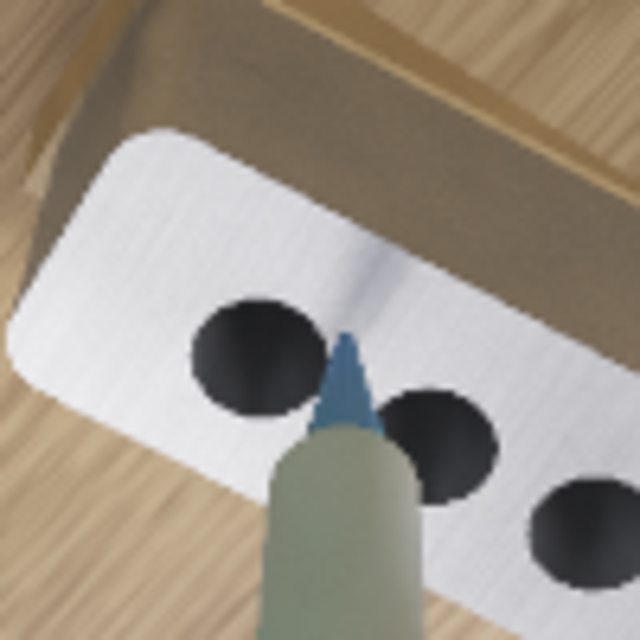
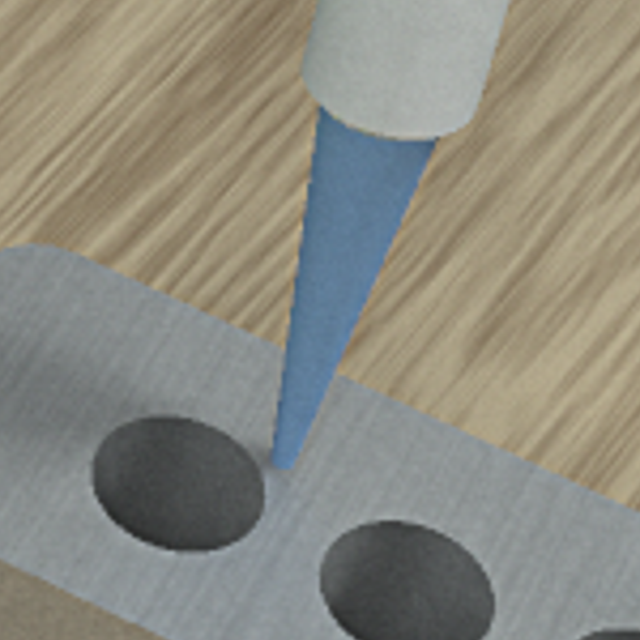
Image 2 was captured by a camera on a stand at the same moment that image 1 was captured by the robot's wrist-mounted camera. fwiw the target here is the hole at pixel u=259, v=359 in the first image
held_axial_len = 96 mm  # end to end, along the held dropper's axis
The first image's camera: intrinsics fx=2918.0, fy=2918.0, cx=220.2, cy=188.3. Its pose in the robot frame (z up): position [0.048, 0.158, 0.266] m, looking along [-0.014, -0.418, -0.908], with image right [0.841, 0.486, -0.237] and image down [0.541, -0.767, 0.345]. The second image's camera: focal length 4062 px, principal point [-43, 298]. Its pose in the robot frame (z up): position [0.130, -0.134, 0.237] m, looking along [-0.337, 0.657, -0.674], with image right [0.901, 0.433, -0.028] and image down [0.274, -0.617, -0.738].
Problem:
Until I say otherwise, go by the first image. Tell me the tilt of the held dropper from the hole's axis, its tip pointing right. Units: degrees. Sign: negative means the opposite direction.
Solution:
-1
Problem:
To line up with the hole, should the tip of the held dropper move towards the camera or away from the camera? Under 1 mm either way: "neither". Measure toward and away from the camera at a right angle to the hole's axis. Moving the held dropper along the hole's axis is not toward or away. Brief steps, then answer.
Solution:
The first image: tip at [345, 341], hole at [259, 359]
The second image: tip at [282, 461], hole at [178, 483]
Let g be the gap along the axis, d the offset away from the first image's camera, and s the offset to the right in the first image
s ≈ 7.2 mm
In the first image it looks -2.4 mm out along the axis: 0.5 g + 0.87 d - 0.03 s = -2.4
In the second image it looks 3.5 mm out along the axis: 0.66 g - 0.72 d + 0.19 s = 3.5
Solving: g = 0.3 mm, d = -2.7 mm
So: Away
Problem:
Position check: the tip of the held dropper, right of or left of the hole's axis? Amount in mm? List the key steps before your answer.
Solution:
Tip at [345, 341], hole at [259, 359]
Gap along the axis ≈ 0.3 mm
Pushed straight in, it lands at [346, 339]
Its miss has a component of 84.5 px right
Scale that way ≈ 11.72 px/mm
Offset = 84.5 / 11.72 = 7.2 mm
So: Right, 7.2 mm
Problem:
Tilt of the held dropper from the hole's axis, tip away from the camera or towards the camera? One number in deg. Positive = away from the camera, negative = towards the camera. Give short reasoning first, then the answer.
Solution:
If it were straight, the held dropper would be seen about 29° from end-on
It's seen about 21° from end-on
Its rear end leans 29 - 21 = 8° towards the camera, so its tip points away from the camera
So: +8
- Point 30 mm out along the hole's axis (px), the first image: [237, 554]
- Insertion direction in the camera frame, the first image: [0.07, -0.44, 0.89]
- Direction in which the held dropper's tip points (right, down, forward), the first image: [0.05, -0.31, 0.95]
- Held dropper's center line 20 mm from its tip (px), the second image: [347, 232]
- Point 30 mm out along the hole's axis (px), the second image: [270, 175]
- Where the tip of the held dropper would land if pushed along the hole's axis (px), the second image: [281, 463]
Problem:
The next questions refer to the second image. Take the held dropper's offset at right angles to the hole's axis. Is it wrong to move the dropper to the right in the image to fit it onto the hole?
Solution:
Yes
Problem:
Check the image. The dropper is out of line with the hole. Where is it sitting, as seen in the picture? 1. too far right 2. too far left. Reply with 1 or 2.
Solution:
1
